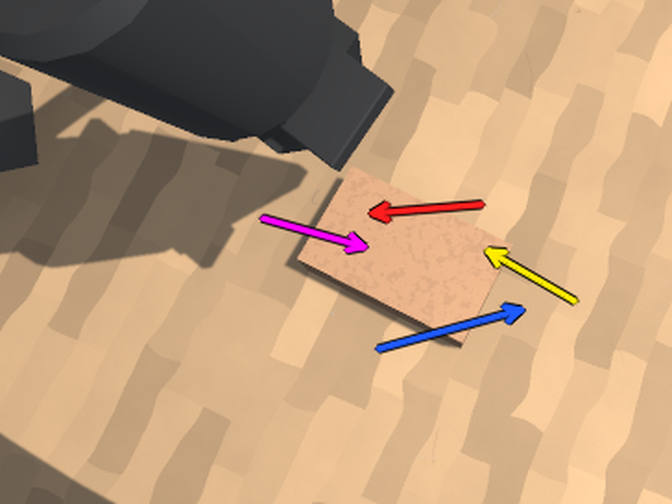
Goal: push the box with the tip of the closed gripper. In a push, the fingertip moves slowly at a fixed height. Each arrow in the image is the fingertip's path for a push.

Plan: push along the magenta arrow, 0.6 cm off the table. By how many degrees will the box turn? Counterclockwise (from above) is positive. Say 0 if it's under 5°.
0
